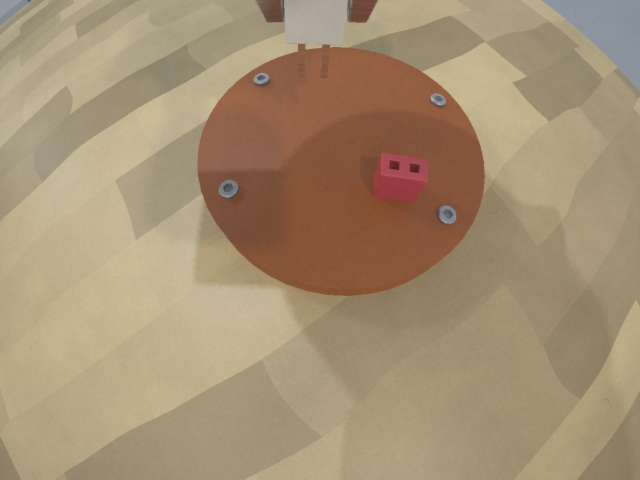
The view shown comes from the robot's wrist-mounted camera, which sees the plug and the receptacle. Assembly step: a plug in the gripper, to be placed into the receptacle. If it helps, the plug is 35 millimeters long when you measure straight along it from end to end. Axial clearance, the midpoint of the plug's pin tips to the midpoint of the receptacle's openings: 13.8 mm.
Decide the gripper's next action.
Twist the plug 7° clockwise, as seen from its tail end. Move the plug 25.3 mm right and 11.0 mm towards the camera. Then push it straight in.
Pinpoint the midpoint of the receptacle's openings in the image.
(405, 165)
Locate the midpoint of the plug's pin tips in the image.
(312, 75)
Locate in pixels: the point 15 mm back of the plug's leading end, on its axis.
(314, 22)
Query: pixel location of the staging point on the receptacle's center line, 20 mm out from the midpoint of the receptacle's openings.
(428, 113)
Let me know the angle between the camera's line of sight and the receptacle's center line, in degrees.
35°
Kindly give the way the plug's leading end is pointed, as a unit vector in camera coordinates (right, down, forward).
[-0.04, 0.32, 0.95]
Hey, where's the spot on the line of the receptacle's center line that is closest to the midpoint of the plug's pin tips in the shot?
(420, 131)
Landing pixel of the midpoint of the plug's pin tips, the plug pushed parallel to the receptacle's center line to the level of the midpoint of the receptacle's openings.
(313, 113)
